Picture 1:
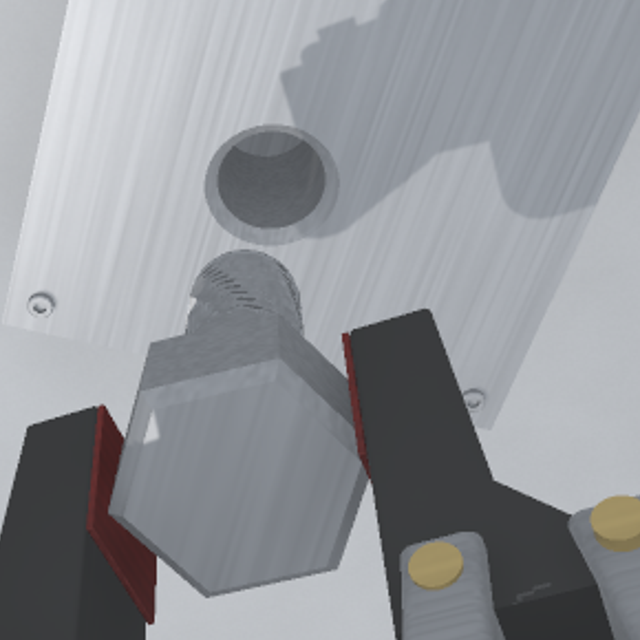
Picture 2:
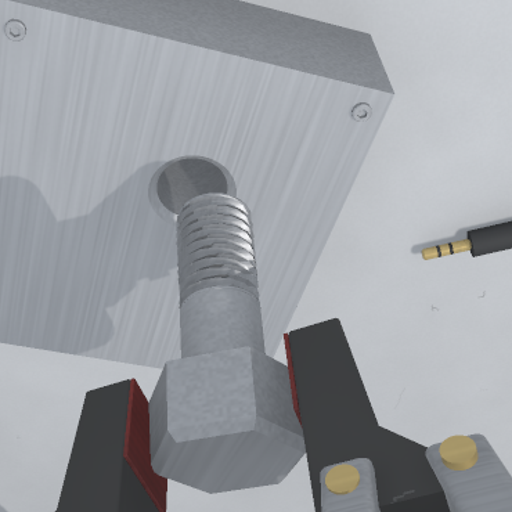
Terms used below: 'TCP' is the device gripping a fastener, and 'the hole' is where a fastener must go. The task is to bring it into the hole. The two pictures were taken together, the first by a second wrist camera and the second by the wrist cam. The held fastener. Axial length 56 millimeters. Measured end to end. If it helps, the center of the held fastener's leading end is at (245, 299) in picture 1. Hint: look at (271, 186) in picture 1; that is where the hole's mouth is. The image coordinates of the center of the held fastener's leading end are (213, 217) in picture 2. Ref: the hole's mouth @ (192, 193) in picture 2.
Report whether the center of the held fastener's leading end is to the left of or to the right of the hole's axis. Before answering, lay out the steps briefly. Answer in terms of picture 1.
Leading end at (245, 299), hole at (271, 186)
Gap along the axis ≈ 20.3 mm
Pushed straight in, it lands at (243, 232)
Its miss has a component of 31.1 px left
Scale that way ≈ 6.44 px/mm
Offset = 31.1 / 6.44 = 4.8 mm
Final answer: Left

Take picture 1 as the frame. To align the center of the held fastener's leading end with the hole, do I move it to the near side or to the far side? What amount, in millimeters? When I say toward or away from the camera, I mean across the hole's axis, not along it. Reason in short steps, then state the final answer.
Picture 1: leading end at (245, 299), hole at (271, 186)
Picture 2: leading end at (213, 217), hole at (192, 193)
Let g be the gap along the axis, d the offset away from picture 1's camera, and s the offset to the right in picture 1
s ≈ -4.8 mm
In picture 1 it looks 15.8 mm out along the axis: 0.44 g + 0.9 d + 0.02 s = 15.8
In picture 2 it looks 5.0 mm out along the axis: 0.57 g - 0.82 d + 0.05 s = 5.0
Solving: g = 20.3 mm, d = 7.7 mm
Final answer: Near side, 7.7 mm

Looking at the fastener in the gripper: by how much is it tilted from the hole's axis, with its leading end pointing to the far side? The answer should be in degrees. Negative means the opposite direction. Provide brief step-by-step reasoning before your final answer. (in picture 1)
If it were straight, the fastener would be seen about 31° from end-on
It's seen about 20° from end-on
Its rear end leans 31 - 20 = 11° to the near side, so its leading end points to the far side
Final answer: 11
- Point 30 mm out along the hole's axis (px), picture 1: (279, 286)
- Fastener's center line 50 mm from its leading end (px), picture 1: (241, 462)
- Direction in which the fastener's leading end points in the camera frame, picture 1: [0.02, -0.34, 0.94]
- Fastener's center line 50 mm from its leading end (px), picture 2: (228, 431)
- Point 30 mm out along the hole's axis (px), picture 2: (193, 276)
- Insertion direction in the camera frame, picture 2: [-0.02, -0.68, 0.74]
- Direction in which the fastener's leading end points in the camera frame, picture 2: [-0.05, -0.81, 0.59]
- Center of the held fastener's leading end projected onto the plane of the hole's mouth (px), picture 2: (211, 164)
